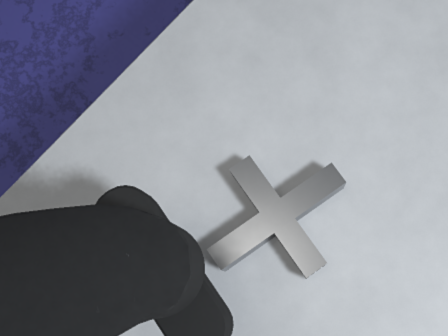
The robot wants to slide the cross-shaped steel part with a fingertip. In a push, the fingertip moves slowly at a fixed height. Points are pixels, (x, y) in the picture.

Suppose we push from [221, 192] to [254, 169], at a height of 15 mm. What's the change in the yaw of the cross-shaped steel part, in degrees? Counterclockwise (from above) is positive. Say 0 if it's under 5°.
-18
